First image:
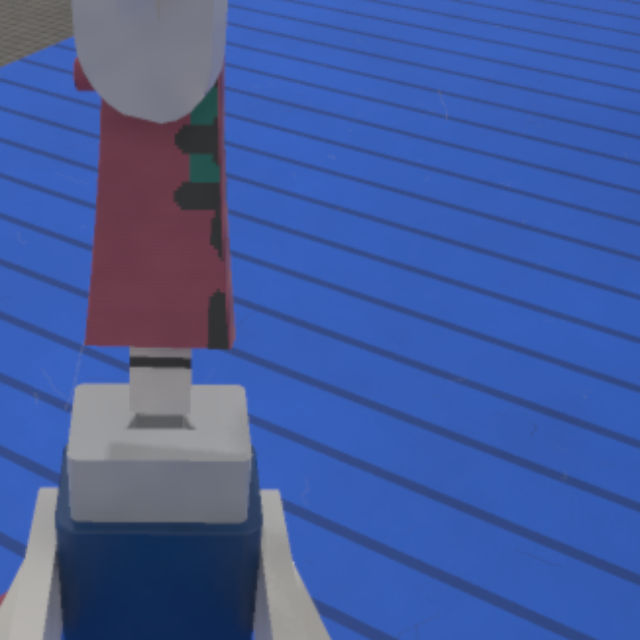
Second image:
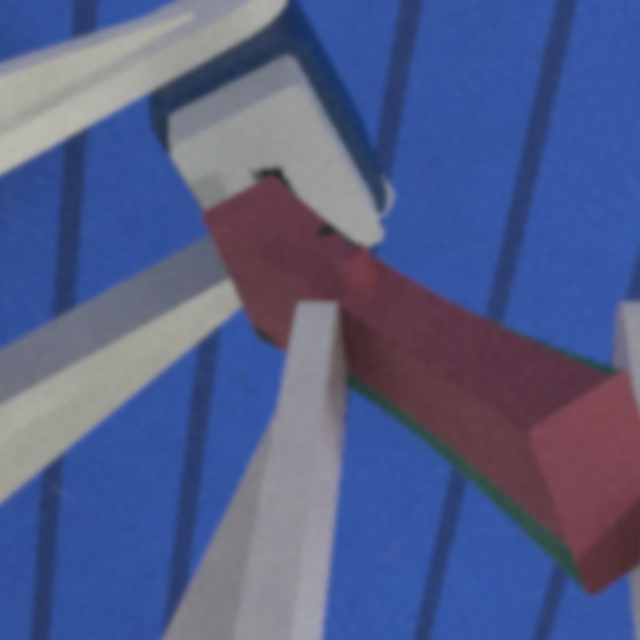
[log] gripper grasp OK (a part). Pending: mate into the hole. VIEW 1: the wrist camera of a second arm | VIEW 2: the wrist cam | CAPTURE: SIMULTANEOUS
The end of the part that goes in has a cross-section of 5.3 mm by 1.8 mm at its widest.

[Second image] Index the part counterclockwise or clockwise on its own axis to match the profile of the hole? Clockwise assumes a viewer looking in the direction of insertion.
counterclockwise

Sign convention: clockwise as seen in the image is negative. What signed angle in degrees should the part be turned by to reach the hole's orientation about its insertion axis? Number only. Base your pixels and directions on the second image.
7.3

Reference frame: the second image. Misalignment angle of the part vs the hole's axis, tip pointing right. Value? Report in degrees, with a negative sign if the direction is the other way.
-19.7

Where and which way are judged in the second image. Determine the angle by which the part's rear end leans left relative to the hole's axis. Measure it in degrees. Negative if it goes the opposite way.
-19.7

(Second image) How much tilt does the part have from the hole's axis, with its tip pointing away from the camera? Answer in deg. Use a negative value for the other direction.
7.4

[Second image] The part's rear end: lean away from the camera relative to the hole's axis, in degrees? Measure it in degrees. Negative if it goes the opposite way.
-7.4

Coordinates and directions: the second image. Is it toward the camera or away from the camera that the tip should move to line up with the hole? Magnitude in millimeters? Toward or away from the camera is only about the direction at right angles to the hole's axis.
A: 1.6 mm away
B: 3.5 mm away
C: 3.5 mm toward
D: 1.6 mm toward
D

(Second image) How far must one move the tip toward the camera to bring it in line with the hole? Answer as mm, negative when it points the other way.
1.6
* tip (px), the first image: (161, 411)
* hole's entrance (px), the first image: (159, 420)
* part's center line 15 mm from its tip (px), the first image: (162, 231)
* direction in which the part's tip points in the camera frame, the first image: [0.00, 0.95, 0.32]
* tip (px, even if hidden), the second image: (237, 240)
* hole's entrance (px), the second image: (279, 195)
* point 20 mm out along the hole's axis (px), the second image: (302, 307)
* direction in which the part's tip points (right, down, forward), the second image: [-0.50, -0.32, 0.80]
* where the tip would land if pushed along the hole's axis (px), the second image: (234, 219)
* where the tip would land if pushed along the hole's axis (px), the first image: (160, 448)
